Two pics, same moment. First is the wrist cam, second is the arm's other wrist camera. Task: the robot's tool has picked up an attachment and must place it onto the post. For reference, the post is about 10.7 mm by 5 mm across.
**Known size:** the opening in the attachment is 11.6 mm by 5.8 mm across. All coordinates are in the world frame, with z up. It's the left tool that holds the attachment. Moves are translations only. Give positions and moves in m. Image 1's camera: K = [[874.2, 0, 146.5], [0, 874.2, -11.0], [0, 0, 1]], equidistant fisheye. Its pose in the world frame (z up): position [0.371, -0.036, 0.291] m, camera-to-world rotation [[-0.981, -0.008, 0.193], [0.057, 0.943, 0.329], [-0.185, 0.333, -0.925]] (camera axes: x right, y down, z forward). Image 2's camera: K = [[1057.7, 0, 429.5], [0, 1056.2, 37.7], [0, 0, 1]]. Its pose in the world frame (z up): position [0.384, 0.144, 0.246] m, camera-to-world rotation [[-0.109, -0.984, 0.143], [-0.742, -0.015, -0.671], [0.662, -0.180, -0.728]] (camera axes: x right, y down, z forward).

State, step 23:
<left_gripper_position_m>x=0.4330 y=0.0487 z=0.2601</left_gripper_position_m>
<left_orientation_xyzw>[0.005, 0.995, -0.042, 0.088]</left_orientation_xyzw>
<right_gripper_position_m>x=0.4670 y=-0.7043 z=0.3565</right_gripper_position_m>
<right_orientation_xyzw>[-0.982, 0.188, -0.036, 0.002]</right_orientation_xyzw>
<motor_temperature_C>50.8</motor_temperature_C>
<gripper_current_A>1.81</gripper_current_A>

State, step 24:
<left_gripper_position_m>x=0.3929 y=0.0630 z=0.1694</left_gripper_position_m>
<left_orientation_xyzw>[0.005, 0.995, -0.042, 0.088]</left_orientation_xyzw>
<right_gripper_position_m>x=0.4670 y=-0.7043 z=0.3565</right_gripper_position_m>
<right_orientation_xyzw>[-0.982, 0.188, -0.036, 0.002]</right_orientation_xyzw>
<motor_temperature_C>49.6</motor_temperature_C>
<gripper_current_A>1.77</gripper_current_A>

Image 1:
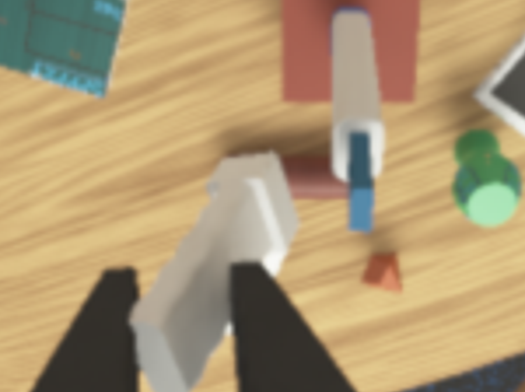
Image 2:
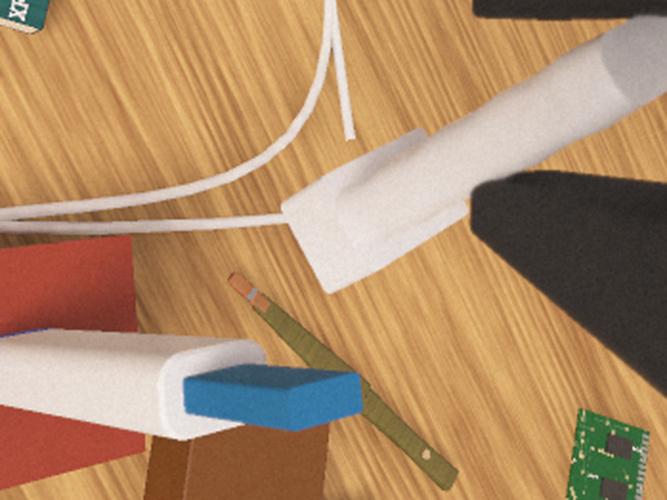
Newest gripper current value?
1.77 A
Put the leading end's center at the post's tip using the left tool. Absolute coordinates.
x=0.3719 y=0.0684 z=0.1674
